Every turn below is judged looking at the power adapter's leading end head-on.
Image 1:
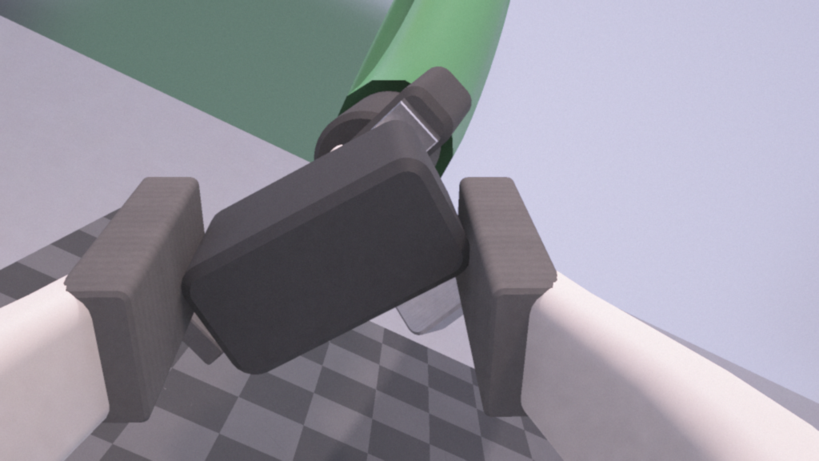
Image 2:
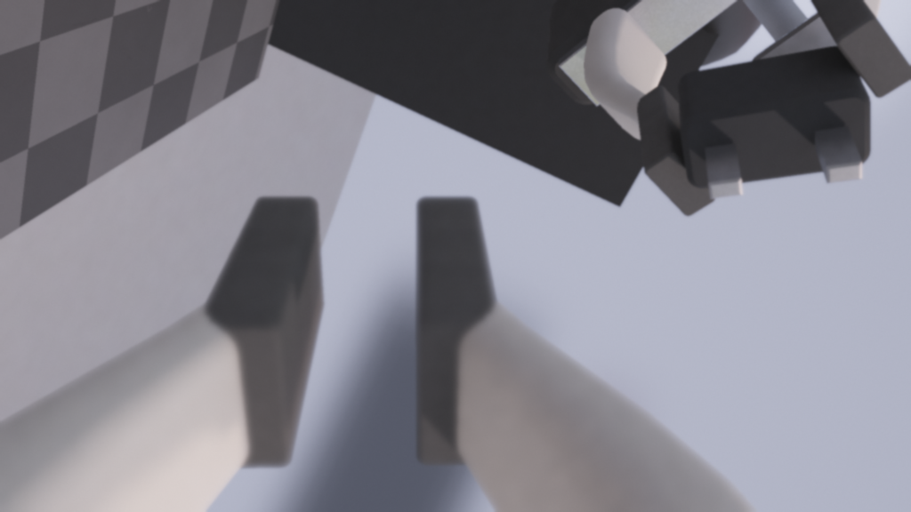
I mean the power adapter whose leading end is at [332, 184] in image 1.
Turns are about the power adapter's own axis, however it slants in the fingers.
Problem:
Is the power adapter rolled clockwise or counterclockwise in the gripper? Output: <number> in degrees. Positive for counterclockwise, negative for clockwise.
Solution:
-28
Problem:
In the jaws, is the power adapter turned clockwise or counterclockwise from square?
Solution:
clockwise
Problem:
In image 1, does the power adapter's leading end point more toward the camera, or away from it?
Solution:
away
